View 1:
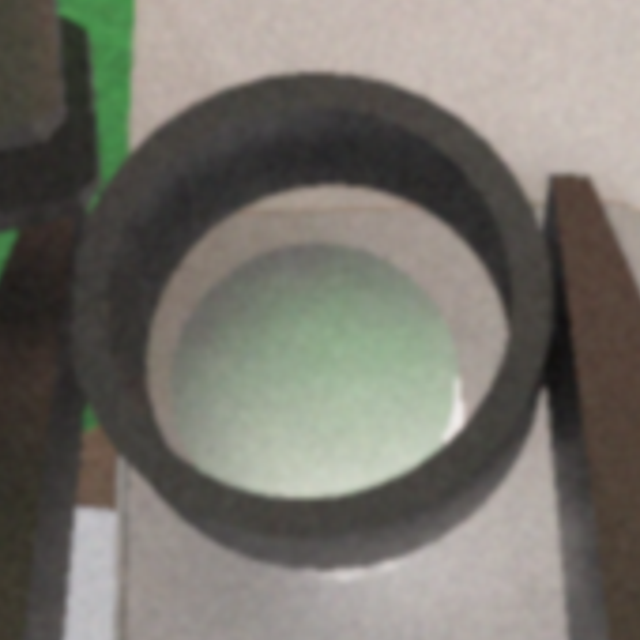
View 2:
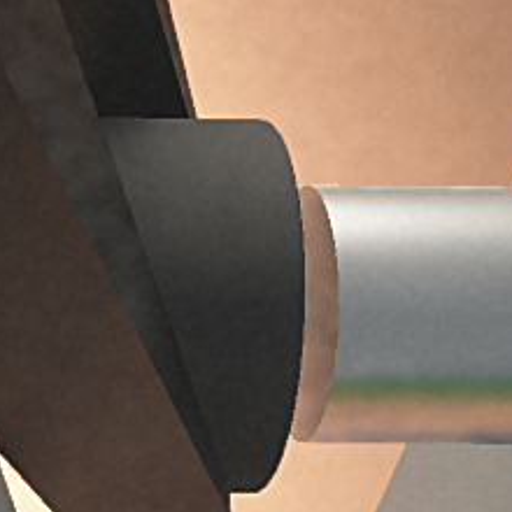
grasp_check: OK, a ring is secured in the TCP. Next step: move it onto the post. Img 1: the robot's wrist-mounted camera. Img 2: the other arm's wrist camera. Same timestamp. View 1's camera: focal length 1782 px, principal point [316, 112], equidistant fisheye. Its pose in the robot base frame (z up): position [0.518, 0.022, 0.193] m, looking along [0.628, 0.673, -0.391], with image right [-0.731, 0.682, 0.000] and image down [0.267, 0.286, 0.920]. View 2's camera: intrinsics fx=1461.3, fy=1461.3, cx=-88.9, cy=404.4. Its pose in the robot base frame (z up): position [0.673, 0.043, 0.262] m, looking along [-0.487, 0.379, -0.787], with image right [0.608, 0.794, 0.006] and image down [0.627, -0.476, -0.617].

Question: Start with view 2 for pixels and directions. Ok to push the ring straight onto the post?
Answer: Yes. It's lined up and straight, so guide it straight on.
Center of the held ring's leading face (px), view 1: [327, 356]
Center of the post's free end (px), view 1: [313, 379]
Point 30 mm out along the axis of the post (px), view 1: [273, 274]
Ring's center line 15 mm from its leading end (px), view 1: [310, 306]
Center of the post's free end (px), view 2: [301, 314]
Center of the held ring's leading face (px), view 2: [255, 308]
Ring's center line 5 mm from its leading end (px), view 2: [205, 307]
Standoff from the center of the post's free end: 4 mm
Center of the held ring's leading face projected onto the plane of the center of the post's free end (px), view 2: [297, 308]
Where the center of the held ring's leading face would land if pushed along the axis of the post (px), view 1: [331, 369]
